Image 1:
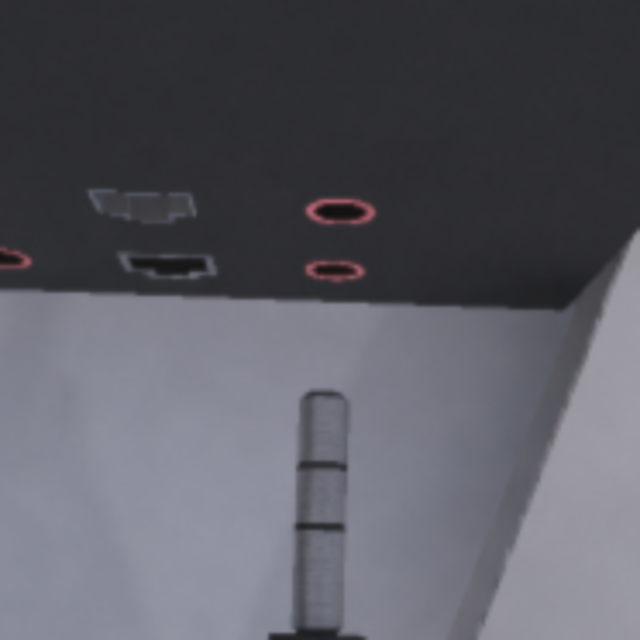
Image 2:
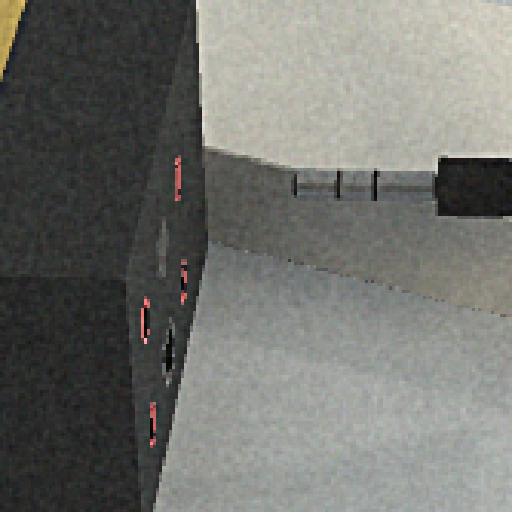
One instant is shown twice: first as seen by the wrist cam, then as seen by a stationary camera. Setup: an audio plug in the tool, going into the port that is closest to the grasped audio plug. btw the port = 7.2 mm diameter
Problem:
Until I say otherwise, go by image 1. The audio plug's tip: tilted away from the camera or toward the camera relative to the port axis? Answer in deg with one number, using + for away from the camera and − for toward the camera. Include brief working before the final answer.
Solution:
If it were straight, the audio plug would be seen about 79° from end-on
It's seen about 79° from end-on
Its tail end leans 79 - 79 = 0°
Final answer: 0

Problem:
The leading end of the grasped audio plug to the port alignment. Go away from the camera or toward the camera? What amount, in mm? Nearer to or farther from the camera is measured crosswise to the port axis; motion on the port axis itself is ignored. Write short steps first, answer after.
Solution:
Image 1: tip at (324, 393), port at (340, 211)
Image 2: tip at (294, 183), port at (177, 179)
Let g be the gap along the axis, d the offset away from image 1's camera, and s the offset to the right in image 1
s ≈ -1.4 mm
In image 1 it looks 22.8 mm out along the axis: 0.93 g + 0.36 d = 22.8
In image 2 it looks 0.3 mm across the axis (down is positive): 0.84 d - 0.55 s = 0.3
Solving: g = 24.7 mm, d = -0.6 mm
Final answer: 0.6 mm away

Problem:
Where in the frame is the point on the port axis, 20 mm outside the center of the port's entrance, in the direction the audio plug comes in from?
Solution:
(336, 359)

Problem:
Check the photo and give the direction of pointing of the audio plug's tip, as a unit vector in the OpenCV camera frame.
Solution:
[0.03, -0.98, 0.19]

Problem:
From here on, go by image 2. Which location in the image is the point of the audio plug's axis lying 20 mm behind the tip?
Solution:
(390, 185)

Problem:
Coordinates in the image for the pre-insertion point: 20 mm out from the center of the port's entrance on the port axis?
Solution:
(272, 181)

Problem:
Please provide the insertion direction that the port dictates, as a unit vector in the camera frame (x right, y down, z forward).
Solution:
[-0.99, -0.05, 0.11]

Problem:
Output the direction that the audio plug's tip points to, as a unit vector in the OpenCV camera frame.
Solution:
[-0.99, -0.05, 0.11]

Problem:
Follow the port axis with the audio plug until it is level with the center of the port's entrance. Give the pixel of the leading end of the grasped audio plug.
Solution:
(176, 180)

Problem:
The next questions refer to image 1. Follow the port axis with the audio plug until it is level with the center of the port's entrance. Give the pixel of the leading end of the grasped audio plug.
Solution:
(330, 209)
